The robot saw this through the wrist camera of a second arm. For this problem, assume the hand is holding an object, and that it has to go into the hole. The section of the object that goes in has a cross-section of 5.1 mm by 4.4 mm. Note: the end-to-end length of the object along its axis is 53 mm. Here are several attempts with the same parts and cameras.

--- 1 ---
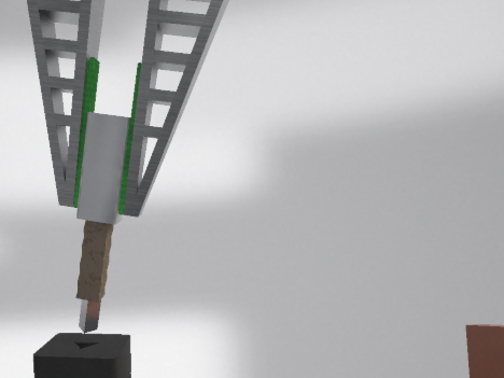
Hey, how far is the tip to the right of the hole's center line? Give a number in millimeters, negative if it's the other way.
0.7
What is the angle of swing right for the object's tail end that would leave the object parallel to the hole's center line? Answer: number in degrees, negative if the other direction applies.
-8
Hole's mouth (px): x=84, y=344

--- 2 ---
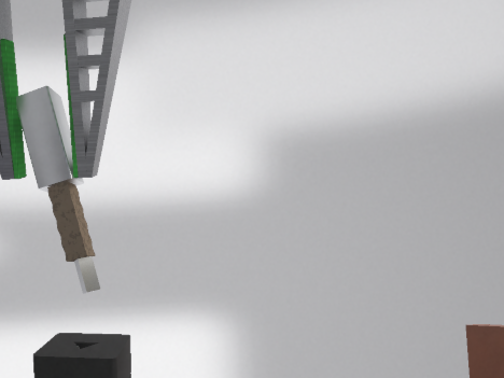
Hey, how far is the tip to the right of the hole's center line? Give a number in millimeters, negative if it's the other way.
1.9
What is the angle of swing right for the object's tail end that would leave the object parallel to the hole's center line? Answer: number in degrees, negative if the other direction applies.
13
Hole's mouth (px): x=84, y=344

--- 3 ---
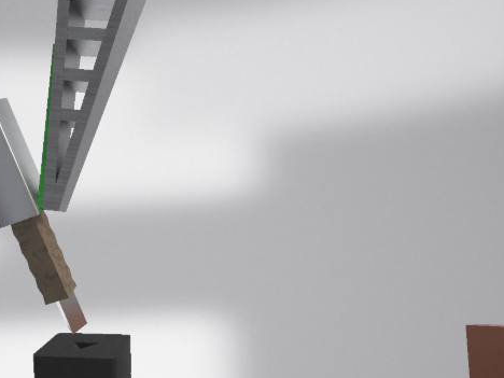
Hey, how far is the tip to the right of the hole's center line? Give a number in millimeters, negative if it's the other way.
-1.8
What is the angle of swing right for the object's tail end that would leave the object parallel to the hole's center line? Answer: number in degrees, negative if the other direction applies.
20
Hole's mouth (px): x=84, y=344
